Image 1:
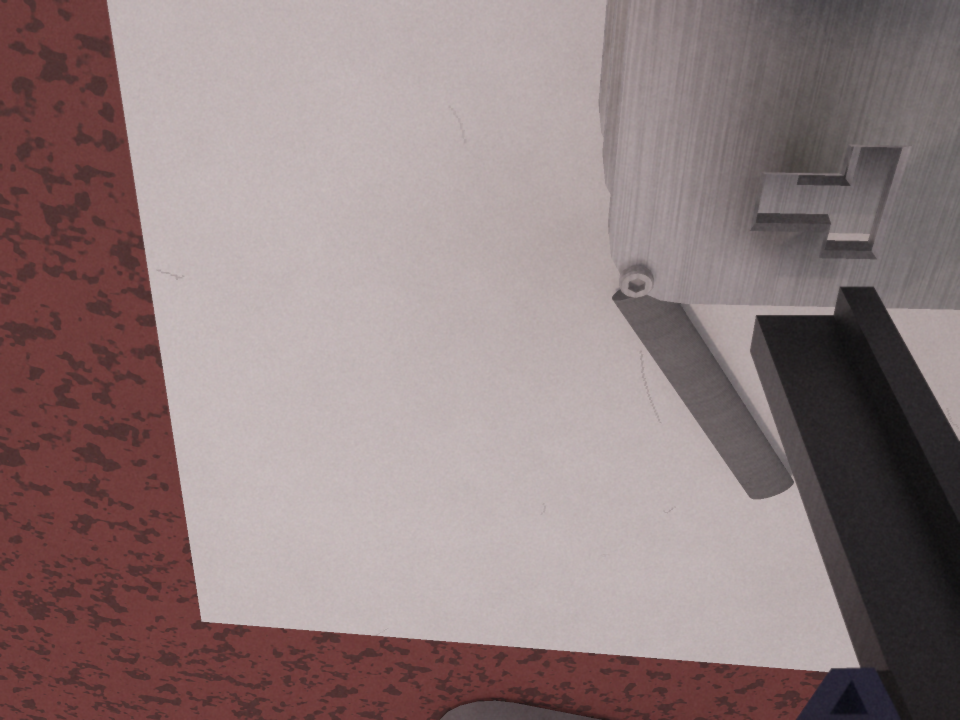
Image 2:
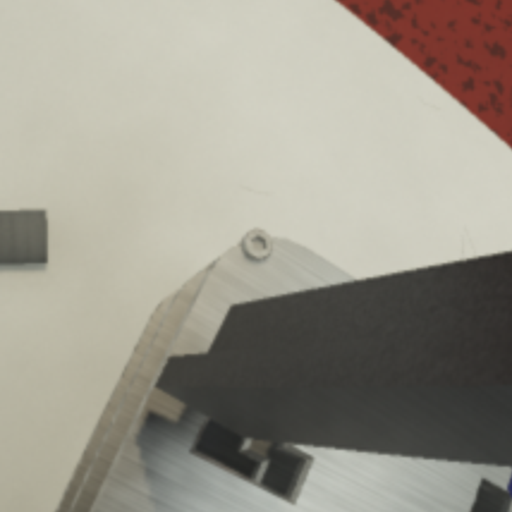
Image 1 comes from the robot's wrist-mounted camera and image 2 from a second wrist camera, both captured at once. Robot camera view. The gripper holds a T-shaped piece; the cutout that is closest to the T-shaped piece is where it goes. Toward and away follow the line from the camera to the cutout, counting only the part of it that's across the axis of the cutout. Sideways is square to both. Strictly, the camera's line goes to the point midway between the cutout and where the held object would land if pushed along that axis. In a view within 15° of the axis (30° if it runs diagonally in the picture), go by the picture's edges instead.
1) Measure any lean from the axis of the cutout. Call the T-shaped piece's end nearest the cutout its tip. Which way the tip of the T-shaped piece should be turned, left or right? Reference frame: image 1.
It should be turned to the right.

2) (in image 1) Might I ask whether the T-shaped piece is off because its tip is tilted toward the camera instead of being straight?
No

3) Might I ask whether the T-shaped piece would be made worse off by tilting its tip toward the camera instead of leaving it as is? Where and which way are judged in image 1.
No

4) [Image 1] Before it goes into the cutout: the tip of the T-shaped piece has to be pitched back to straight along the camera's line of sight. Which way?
Toward the lens

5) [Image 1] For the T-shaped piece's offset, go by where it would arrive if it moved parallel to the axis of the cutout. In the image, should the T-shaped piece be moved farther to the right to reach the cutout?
Yes

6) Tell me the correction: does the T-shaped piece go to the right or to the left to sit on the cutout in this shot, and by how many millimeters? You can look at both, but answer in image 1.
To the right, 8.4 millimeters

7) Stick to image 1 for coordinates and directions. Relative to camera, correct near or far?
Near

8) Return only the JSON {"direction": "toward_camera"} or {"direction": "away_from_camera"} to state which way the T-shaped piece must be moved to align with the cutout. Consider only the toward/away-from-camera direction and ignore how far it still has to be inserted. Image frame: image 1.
{"direction": "toward_camera"}
